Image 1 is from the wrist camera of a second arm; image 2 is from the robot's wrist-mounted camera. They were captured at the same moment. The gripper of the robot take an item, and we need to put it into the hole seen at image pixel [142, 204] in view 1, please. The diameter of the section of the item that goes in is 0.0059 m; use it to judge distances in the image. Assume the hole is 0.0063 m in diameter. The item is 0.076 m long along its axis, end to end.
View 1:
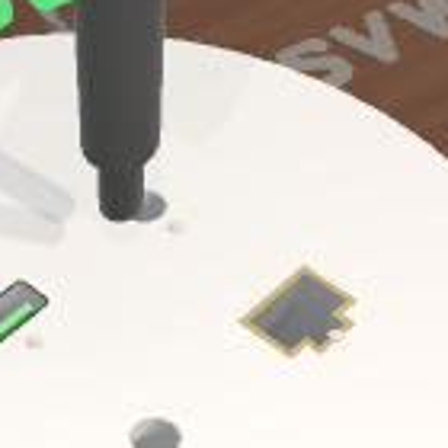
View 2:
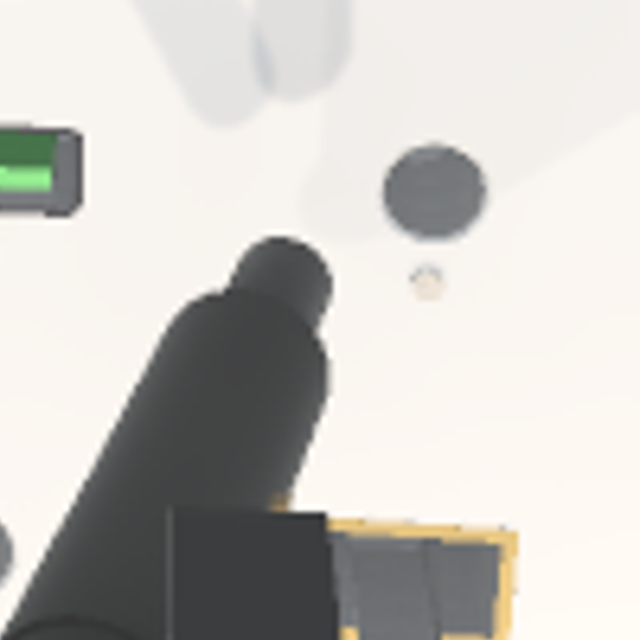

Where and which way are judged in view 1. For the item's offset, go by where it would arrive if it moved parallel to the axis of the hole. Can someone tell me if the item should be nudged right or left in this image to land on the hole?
It should be nudged right.
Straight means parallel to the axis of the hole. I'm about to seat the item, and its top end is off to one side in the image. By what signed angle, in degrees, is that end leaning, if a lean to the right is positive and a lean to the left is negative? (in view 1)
-7°
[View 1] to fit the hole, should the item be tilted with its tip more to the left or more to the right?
left
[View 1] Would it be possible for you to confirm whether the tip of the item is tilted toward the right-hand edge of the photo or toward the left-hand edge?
It is tilted toward the right-hand edge.
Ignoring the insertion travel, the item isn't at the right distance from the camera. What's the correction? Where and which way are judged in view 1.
Move it farther from the camera.
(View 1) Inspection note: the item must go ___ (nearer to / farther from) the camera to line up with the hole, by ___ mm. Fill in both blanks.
Farther from, 9.4 mm
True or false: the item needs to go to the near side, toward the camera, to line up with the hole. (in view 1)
False
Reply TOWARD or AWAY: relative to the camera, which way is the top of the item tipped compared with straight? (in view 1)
TOWARD
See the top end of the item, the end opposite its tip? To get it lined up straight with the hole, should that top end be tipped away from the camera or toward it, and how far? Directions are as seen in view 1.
Away from the camera, 10 degrees.
